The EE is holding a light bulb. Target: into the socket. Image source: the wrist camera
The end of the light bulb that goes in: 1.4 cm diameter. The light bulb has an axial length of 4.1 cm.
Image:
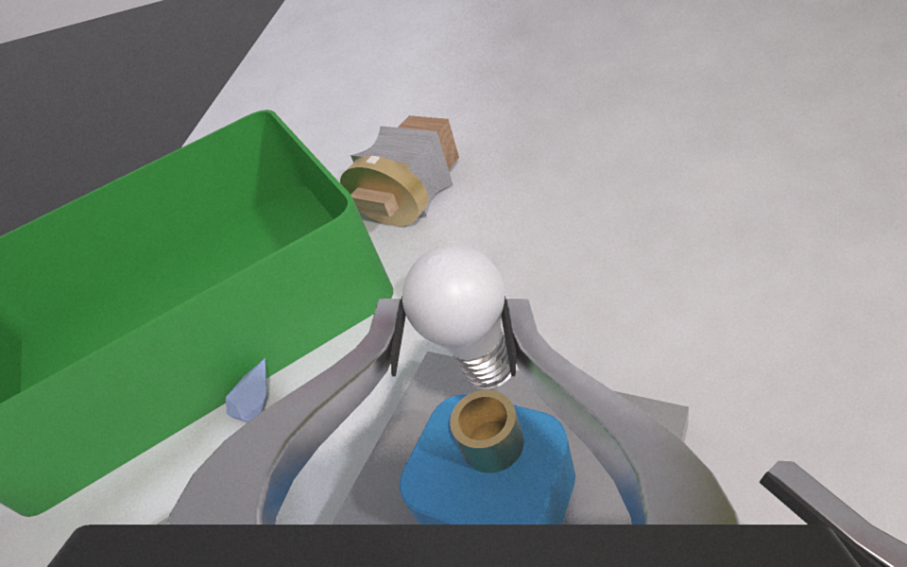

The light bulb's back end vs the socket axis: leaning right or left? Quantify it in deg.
Left, 5.5°
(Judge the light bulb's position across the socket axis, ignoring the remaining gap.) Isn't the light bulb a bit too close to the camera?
Yes
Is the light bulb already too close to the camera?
Yes
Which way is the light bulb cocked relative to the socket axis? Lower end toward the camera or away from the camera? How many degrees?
Toward, 1.5°
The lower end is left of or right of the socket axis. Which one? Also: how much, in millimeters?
Right, 7 mm
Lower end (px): (491, 369)
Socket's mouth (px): (482, 417)
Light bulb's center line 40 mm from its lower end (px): (436, 262)
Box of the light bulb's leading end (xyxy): [466, 348, 515, 390]
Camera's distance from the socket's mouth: 18.4 cm
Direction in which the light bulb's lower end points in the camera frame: [0.34, 0.67, 0.66]
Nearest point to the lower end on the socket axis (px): (460, 361)
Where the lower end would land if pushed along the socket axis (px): (510, 425)
